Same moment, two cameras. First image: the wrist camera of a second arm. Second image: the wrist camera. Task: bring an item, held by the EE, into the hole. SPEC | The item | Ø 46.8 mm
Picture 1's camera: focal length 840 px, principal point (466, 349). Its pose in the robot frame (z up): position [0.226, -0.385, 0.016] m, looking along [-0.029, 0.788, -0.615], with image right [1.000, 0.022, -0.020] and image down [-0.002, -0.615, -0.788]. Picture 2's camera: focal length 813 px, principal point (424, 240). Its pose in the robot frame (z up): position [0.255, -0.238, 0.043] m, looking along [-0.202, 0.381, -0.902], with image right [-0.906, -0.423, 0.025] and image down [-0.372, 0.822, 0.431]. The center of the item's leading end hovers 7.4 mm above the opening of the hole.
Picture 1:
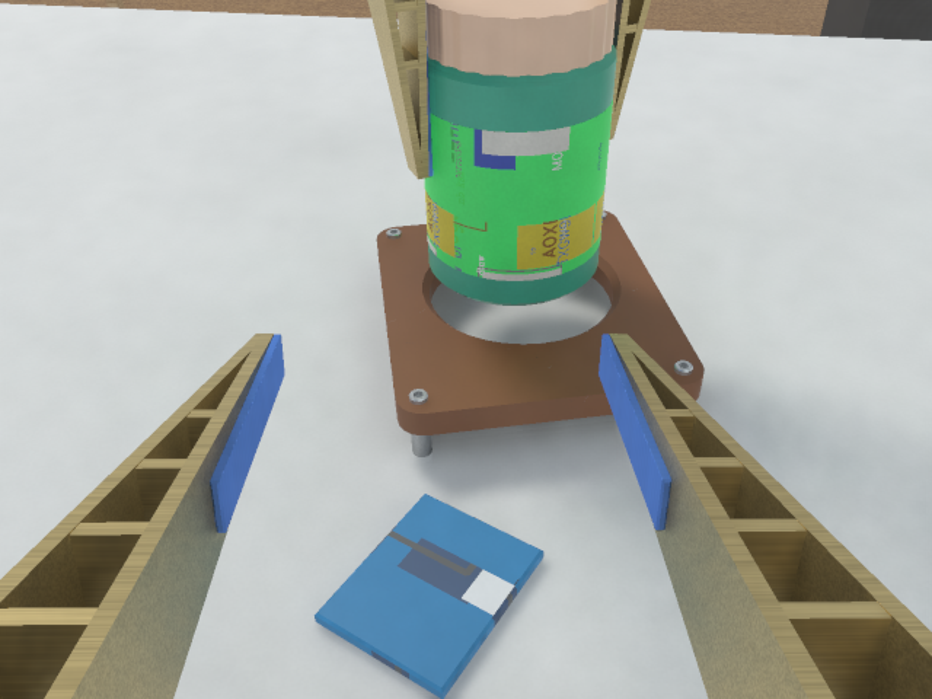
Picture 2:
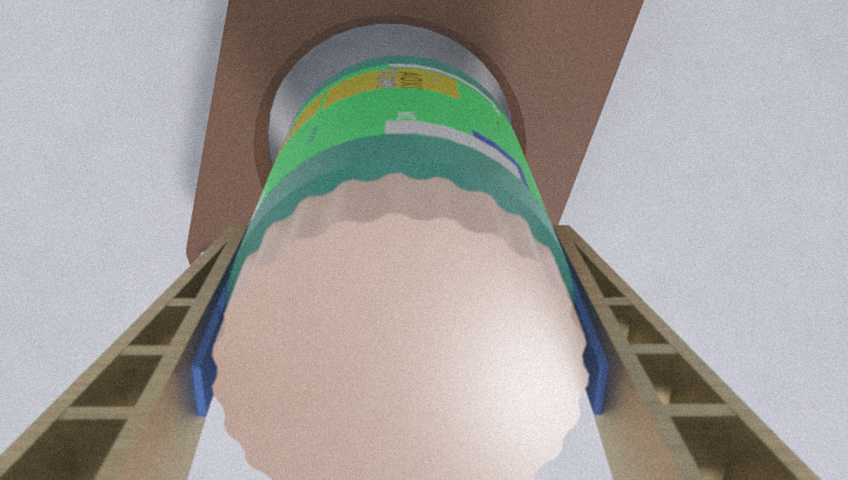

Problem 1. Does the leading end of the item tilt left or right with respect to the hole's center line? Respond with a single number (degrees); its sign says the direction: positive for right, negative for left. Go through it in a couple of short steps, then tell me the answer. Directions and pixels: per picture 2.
Leading end at (401, 170)
50 mm back along its center line: (401, 293)
If it were straight, that would be at (401, 293)
The difference has a component of 0.1 px right
At about 6.98 px/mm, that's 0.1 / 6.98 = 0.0 mm
Its rear end leans asin(0.0 / 50) = 0° that way
=> 0
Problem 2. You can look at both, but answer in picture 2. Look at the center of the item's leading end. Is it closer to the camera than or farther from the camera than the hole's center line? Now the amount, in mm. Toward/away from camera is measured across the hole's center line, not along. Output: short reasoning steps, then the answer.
Picture 2: leading end at (401, 170), hole at (390, 153)
Picture 1: leading end at (513, 261), hole at (521, 283)
Let g be the gap along the axis, d the offset away from picture 2's camera, and s the offset to the right in picture 2
s ≈ 2.2 mm
In picture 2 it looks 3.2 mm out along the axis: 0.33 g + 0.94 d - 0.02 s = 3.2
In picture 1 it looks 6.0 mm out along the axis: 0.83 g + 0.5 d - 0.24 s = 6.0
Solving: g = 7.3 mm, d = 0.9 mm
=> Farther, 0.9 mm
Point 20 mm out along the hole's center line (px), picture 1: (522, 221)
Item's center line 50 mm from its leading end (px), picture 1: (516, 85)
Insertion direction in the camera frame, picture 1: [0.02, 0.79, 0.61]
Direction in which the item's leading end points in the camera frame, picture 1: [0.02, 0.79, 0.62]
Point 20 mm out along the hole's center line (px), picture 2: (389, 190)
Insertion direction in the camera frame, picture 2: [-0.02, -0.43, 0.90]
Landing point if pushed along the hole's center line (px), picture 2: (401, 157)
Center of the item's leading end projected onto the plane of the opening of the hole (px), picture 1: (512, 284)
